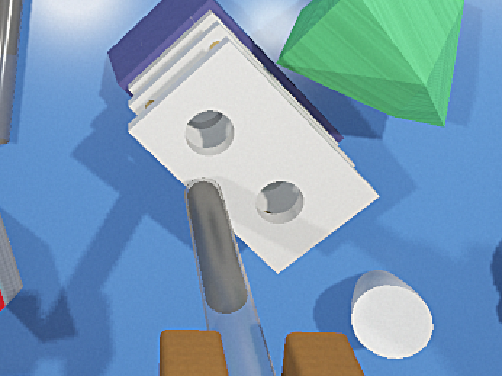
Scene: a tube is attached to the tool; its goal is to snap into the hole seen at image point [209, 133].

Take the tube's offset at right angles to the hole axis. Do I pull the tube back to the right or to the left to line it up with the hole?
right
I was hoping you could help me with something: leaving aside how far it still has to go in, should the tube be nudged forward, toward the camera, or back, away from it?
forward
